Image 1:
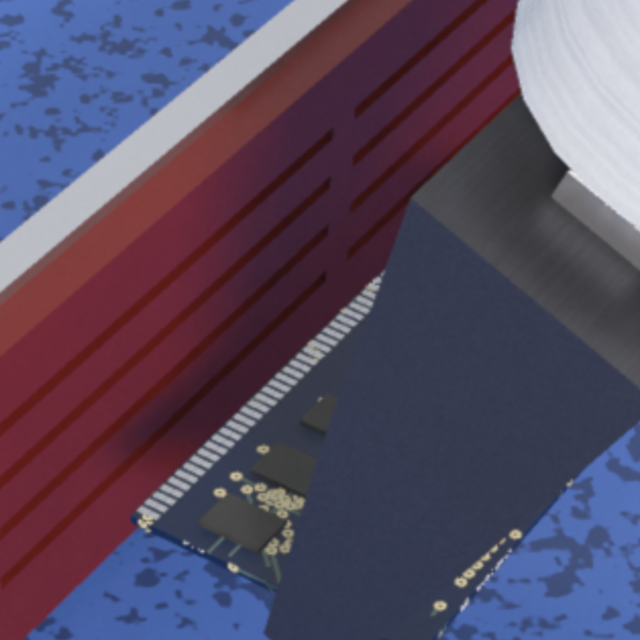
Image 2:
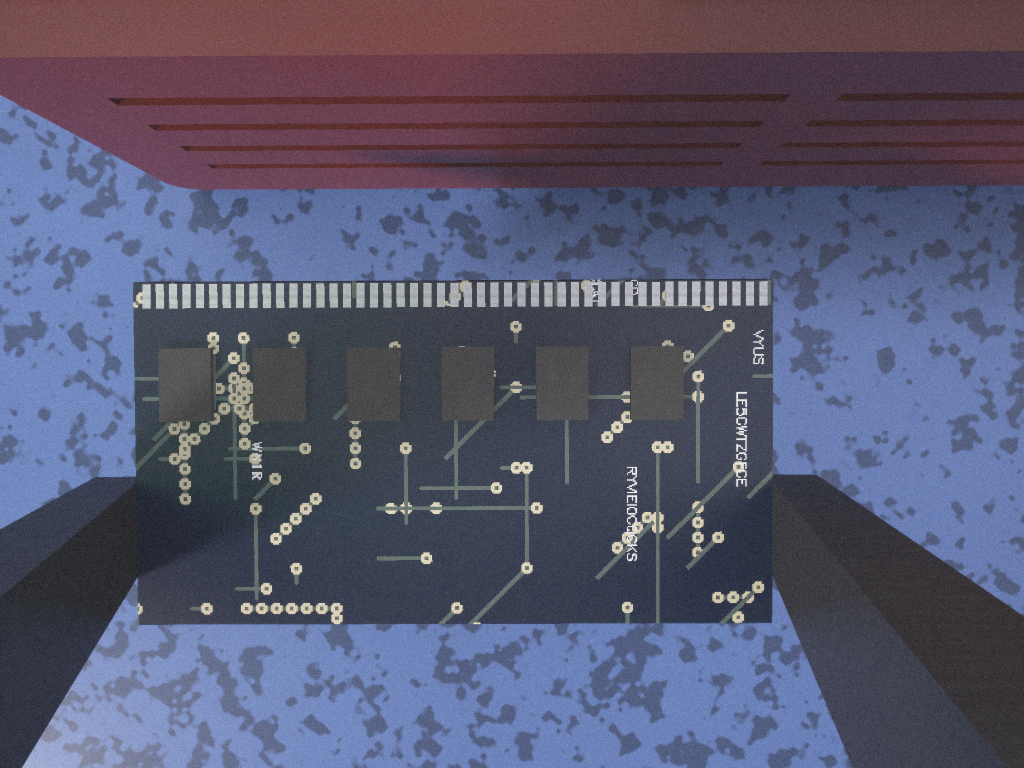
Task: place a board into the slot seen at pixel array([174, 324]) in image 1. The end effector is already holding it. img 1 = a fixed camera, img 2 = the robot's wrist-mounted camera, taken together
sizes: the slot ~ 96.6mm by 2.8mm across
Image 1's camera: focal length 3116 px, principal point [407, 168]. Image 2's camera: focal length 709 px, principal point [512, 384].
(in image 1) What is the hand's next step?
Move the board 4 mm down in the image and 4 mm farther from the camera. Then push it straight in.

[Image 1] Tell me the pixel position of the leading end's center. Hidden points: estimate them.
[301, 352]

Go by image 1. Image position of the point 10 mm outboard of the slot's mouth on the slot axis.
[223, 346]

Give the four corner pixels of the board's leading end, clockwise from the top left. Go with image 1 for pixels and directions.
[138, 505], [444, 209], [444, 217], [138, 513]

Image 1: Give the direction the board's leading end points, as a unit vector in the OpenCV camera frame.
[-0.85, -0.35, 0.39]

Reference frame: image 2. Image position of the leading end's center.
[452, 280]

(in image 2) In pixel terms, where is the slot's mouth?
[455, 125]

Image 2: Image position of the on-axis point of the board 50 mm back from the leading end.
[454, 611]

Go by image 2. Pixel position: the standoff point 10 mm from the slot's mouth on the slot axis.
[456, 189]

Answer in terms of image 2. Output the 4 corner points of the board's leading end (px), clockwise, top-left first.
[149, 281], [756, 278], [753, 279], [154, 282]

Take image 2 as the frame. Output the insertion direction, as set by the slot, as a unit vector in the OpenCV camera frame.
[0.00, -1.00, -0.02]

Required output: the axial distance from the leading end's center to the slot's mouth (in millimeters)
25 mm

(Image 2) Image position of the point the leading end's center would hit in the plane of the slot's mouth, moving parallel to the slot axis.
[451, 111]

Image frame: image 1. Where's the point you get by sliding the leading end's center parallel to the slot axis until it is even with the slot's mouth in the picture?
[174, 295]

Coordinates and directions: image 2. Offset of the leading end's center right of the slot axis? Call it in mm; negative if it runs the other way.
-1

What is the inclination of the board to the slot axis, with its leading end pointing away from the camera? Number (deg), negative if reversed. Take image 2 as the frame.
0
